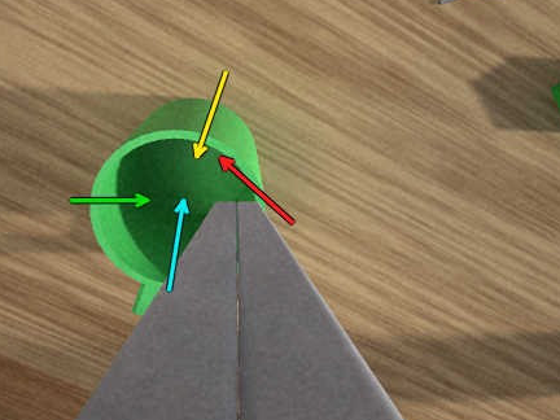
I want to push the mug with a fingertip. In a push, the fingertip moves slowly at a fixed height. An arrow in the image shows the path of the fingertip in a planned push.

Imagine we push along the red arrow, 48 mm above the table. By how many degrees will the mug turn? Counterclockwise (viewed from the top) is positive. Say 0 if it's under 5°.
38
